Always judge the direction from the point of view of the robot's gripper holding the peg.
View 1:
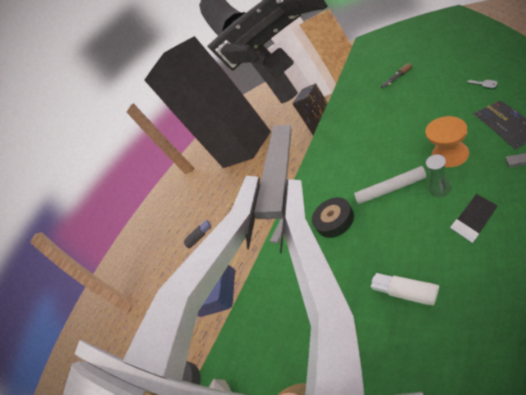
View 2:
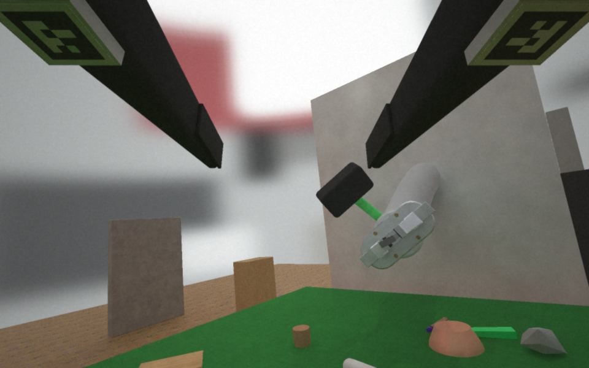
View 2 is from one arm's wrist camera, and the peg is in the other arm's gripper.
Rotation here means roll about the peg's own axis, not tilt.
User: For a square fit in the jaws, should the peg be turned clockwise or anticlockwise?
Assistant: Clockwise
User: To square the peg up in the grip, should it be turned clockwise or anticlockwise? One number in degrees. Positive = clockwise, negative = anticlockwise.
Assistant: 11
